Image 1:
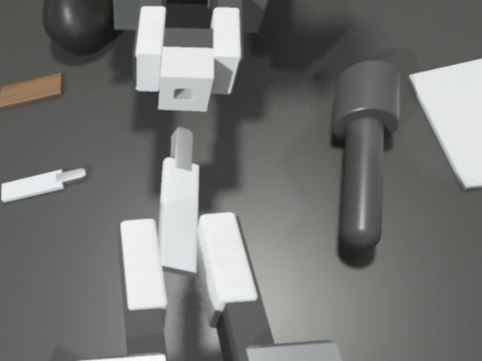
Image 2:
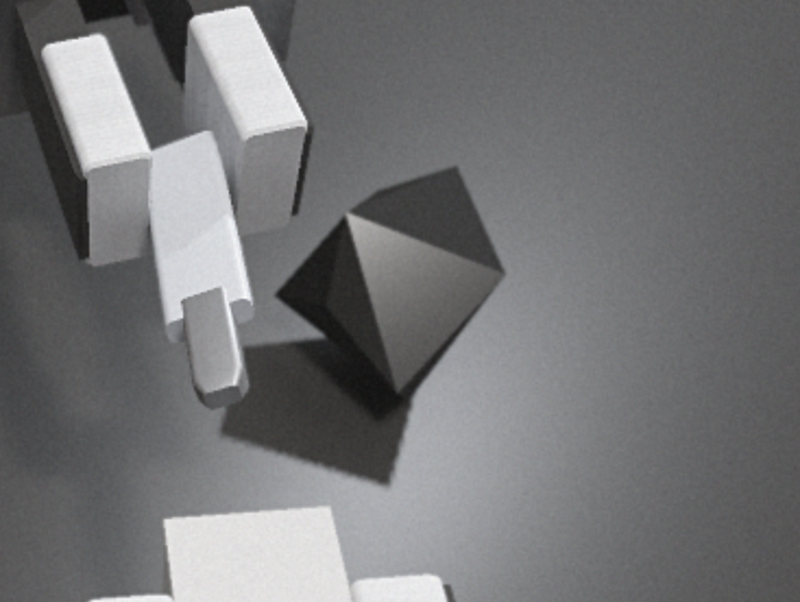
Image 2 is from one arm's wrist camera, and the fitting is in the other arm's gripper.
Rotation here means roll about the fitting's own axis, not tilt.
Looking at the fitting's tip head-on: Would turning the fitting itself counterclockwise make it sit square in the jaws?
no
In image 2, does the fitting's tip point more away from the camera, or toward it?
toward
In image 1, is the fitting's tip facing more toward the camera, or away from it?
away
